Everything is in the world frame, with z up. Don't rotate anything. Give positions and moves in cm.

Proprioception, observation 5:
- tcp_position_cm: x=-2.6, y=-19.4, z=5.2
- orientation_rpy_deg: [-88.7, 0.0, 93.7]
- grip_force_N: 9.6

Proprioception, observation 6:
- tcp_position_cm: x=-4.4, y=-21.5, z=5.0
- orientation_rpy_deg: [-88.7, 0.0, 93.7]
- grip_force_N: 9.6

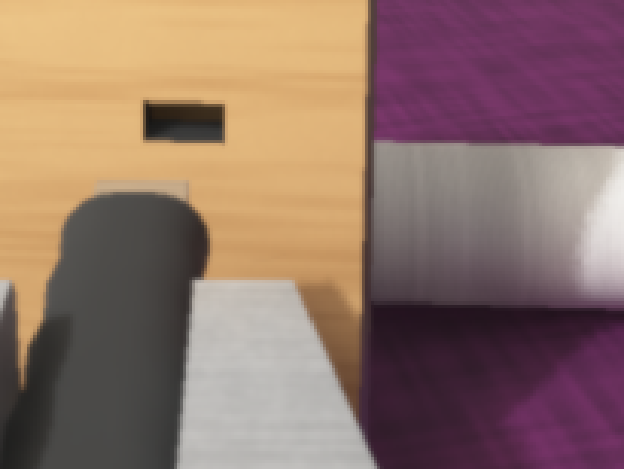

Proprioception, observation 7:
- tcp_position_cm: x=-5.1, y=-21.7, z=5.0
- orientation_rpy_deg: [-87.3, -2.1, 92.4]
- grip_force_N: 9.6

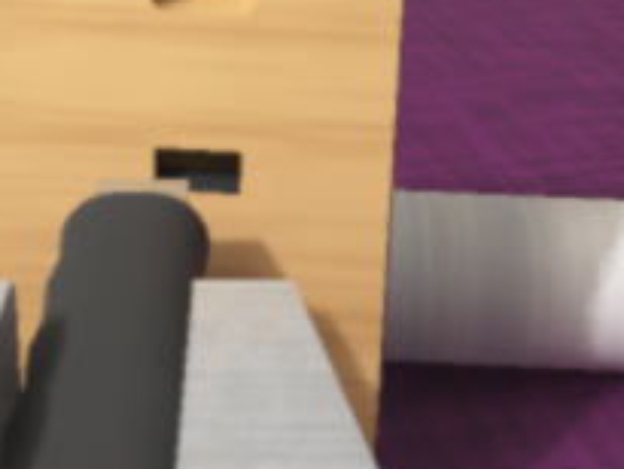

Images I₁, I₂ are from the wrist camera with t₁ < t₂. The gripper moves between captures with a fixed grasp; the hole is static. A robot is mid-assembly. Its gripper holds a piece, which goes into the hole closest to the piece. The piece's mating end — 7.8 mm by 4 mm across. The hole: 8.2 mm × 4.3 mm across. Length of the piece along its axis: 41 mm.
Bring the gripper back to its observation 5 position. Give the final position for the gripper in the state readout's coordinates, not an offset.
x=-2.6, y=-19.4, z=5.2
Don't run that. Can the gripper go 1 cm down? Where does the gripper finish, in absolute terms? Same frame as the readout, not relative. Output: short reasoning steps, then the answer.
Now at x=-5.1, y=-21.7, z=5.0
Move by x=0.0, y=0.0, z=-1.0
x: -5.1 + 0.0 = -5.1
y: -21.7 + 0.0 = -21.7
z: 5.0 - 1.0 = 4.0
Final answer: x=-5.1, y=-21.7, z=4.0
